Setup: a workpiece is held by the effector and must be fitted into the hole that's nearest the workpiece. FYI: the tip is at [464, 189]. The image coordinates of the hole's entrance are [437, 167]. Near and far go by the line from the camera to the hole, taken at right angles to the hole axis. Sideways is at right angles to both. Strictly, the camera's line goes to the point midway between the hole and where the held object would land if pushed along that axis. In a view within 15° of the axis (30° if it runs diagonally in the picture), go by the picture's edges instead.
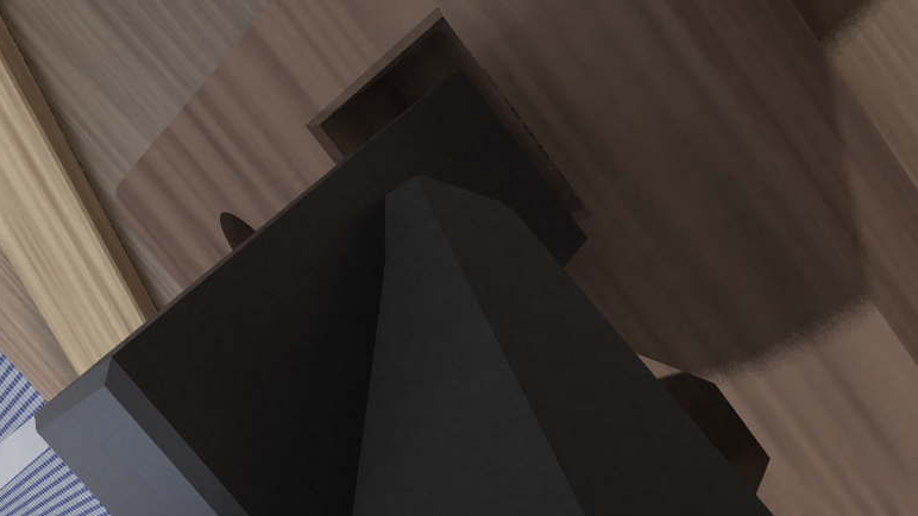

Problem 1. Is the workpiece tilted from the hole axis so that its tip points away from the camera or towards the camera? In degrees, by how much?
1° towards

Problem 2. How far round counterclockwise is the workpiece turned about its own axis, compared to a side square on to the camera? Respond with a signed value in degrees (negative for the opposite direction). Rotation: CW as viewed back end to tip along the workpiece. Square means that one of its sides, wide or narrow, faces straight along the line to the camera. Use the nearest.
-10

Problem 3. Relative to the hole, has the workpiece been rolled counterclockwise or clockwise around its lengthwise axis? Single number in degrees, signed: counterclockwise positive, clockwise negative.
0

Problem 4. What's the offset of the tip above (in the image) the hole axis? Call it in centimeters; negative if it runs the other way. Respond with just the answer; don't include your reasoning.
-0.37

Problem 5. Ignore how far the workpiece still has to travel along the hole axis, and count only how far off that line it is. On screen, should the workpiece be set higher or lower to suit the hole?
higher

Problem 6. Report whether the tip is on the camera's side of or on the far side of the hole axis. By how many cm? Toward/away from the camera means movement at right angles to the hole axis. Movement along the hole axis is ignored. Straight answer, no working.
0.20 cm to the camera's side

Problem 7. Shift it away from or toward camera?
Away

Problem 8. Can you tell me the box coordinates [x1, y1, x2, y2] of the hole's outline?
[314, 19, 580, 284]

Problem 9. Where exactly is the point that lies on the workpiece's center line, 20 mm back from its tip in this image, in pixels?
[354, 296]

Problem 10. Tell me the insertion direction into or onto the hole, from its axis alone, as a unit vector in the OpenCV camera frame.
[0.57, -0.58, 0.59]

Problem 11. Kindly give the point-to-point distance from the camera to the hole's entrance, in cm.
9.9 cm

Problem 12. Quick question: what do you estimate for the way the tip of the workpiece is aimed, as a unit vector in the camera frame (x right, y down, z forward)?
[0.58, -0.58, 0.57]

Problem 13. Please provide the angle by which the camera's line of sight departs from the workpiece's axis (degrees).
44

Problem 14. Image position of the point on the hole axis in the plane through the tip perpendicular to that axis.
[430, 173]

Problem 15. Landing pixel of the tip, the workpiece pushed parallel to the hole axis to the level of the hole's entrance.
[470, 182]

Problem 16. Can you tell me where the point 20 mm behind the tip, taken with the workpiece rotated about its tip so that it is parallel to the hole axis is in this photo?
[356, 295]
